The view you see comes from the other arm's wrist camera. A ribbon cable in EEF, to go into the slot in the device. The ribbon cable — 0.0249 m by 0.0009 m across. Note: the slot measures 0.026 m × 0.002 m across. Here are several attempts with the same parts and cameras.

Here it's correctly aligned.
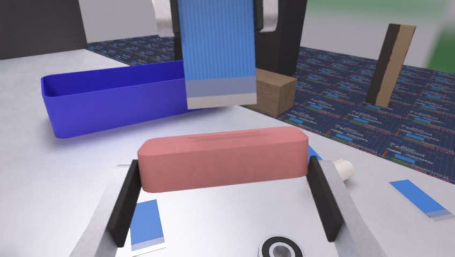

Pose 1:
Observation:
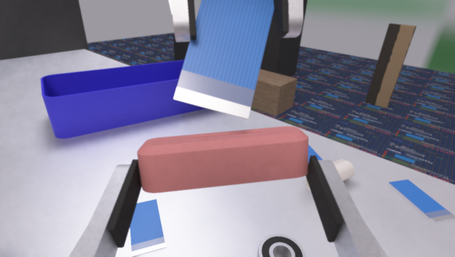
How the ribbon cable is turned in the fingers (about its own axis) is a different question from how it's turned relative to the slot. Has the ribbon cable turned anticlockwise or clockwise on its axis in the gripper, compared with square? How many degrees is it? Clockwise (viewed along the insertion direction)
anticlockwise, 3°

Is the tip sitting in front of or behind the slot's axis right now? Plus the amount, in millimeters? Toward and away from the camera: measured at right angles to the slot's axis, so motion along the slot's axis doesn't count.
in front, 10 mm

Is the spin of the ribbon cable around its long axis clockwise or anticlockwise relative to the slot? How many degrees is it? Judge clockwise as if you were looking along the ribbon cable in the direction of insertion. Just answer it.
0°

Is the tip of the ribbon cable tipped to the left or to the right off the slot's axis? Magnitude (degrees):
left, 18°
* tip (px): (211, 109)

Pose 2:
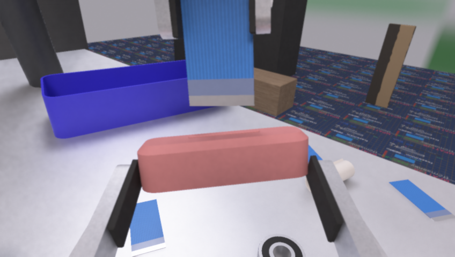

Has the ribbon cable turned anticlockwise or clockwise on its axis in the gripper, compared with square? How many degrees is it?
clockwise, 4°

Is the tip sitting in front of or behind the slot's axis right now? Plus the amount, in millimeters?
behind, 5 mm

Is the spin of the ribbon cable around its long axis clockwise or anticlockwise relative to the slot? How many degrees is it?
clockwise, 18°

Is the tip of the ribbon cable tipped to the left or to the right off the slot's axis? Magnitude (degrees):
left, 1°
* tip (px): (221, 105)

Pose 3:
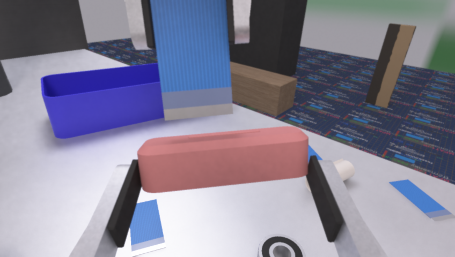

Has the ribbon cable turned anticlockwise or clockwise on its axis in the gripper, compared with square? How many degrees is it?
anticlockwise, 11°

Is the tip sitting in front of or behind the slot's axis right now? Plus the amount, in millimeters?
behind, 1 mm

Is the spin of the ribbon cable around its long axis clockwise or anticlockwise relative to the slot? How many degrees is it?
anticlockwise, 4°
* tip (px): (199, 116)

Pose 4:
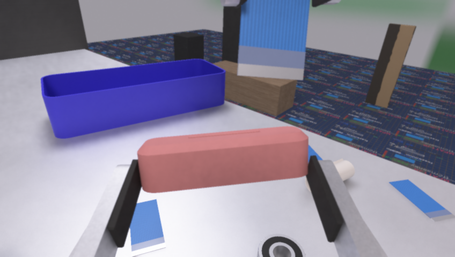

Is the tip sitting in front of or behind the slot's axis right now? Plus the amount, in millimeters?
behind, 3 mm

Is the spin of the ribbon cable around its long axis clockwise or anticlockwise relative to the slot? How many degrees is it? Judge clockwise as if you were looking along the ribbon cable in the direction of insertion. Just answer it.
anticlockwise, 7°

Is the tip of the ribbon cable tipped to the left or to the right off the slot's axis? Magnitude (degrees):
left, 6°
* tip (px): (270, 77)
